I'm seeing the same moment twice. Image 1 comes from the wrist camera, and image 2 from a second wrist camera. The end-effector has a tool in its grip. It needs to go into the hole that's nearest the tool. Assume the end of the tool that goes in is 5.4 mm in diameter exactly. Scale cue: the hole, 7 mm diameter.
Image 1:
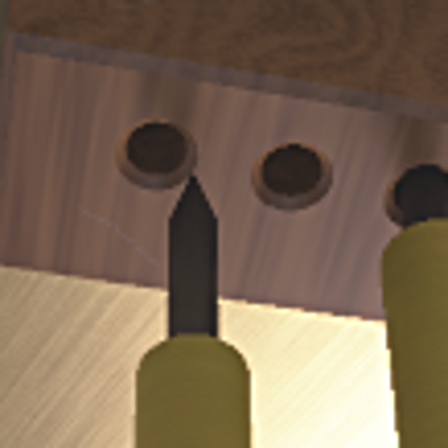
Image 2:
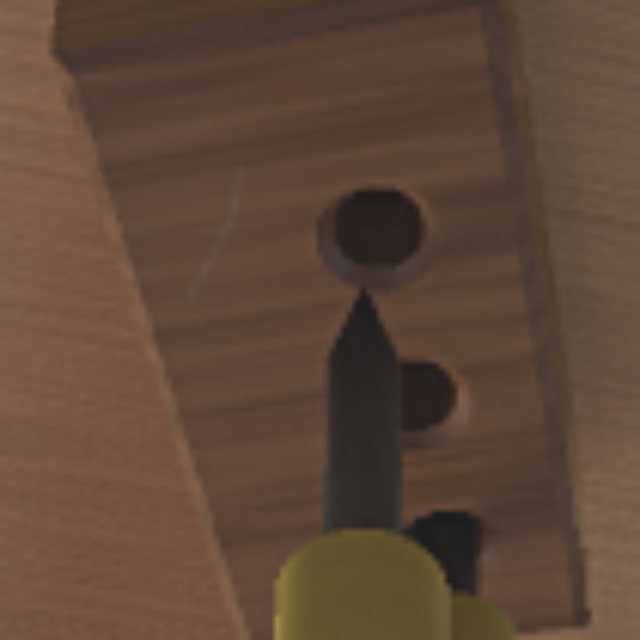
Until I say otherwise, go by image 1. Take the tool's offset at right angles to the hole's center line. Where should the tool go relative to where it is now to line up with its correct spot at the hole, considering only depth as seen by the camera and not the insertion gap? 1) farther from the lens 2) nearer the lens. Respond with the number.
2
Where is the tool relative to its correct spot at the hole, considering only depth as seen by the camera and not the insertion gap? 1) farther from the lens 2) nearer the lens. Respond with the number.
1
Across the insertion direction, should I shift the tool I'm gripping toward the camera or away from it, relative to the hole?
I should shift it toward the camera.
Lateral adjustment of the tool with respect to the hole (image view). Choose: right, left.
Left
